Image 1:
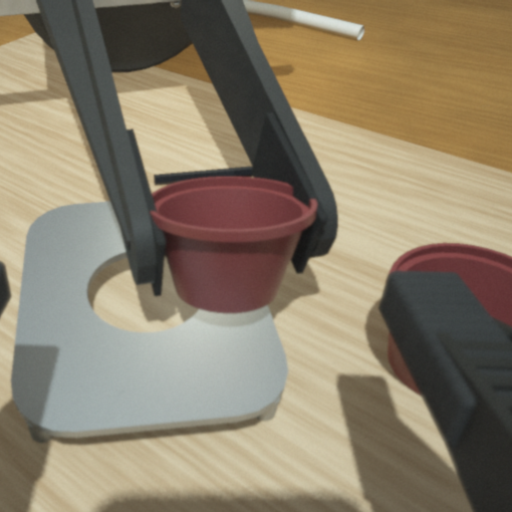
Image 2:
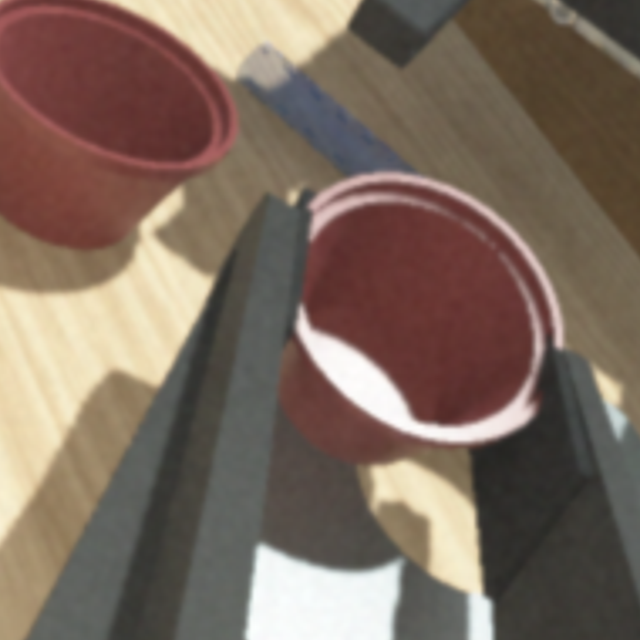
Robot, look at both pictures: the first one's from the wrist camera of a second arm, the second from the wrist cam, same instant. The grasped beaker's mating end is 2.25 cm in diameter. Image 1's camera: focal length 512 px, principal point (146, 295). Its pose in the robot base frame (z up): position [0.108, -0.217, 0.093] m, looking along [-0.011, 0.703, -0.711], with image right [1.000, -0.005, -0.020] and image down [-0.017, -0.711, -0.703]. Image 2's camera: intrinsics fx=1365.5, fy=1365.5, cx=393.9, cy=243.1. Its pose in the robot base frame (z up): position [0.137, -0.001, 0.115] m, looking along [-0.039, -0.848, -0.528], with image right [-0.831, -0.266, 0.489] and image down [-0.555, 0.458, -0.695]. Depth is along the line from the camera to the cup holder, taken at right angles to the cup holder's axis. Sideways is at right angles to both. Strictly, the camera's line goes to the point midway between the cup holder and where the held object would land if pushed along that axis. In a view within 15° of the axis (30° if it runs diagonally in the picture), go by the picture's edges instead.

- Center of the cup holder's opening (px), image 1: (146, 287)
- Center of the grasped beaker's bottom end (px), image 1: (225, 288)
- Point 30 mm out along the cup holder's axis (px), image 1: (143, 176)
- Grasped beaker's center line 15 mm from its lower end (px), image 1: (228, 225)
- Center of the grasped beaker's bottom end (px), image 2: (358, 382)
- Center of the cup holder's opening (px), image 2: (457, 497)
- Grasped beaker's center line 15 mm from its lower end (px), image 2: (409, 323)
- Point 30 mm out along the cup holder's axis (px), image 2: (595, 336)
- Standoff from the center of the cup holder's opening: 3.3 mm
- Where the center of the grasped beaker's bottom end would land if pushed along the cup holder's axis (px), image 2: (345, 399)
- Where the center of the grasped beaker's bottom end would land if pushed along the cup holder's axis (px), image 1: (224, 298)
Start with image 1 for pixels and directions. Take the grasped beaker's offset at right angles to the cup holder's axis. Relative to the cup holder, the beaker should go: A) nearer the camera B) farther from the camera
B
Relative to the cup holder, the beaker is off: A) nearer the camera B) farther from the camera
A
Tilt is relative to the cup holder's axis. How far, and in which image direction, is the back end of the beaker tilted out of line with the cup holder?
2° to the left
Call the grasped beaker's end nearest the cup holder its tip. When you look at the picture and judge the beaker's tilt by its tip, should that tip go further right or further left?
The tip should go further left.
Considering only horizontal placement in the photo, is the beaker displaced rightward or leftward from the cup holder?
It's displaced rightward.
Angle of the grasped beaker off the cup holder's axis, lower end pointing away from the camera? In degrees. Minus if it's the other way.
-16
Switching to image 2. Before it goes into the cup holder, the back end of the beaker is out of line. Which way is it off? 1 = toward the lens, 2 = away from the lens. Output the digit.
1
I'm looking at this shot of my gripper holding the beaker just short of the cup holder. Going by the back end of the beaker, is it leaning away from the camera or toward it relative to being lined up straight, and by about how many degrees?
Toward the camera, 16°
